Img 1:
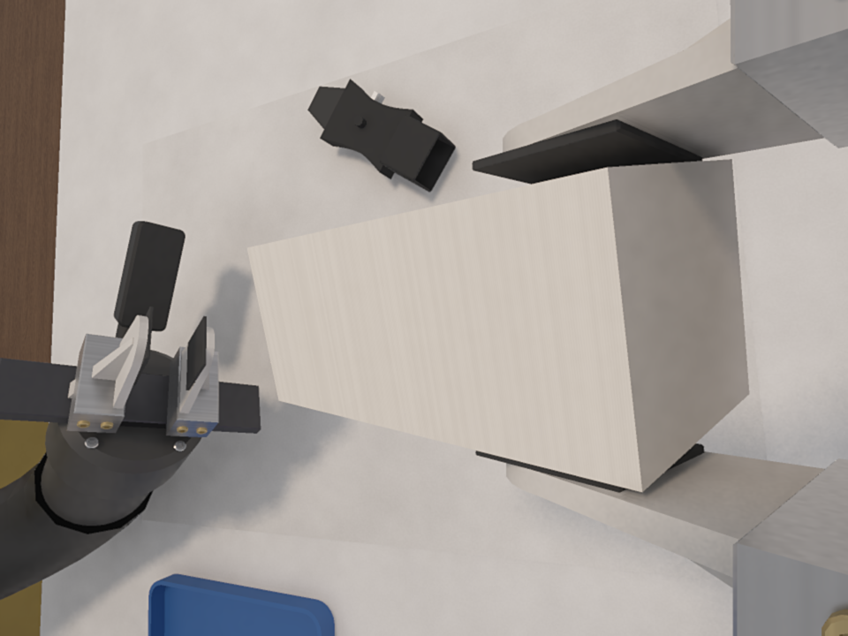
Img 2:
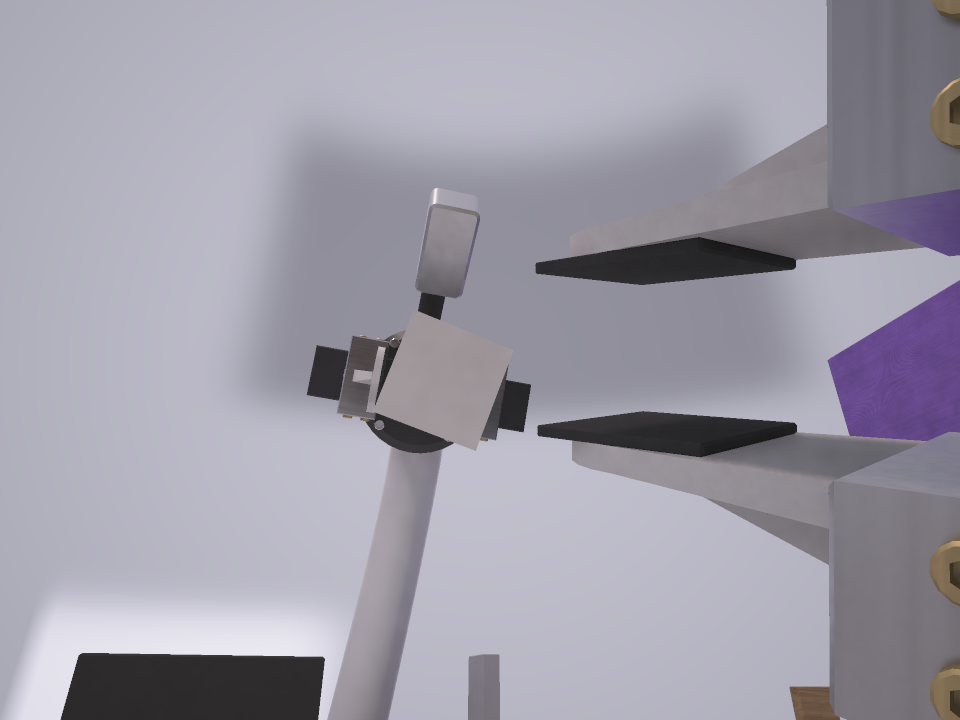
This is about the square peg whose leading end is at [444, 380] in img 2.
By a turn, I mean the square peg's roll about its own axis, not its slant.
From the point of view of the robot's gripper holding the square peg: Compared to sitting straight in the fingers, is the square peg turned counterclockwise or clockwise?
Counterclockwise

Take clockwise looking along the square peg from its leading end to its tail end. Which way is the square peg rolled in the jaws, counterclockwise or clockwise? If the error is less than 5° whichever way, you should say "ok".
Clockwise
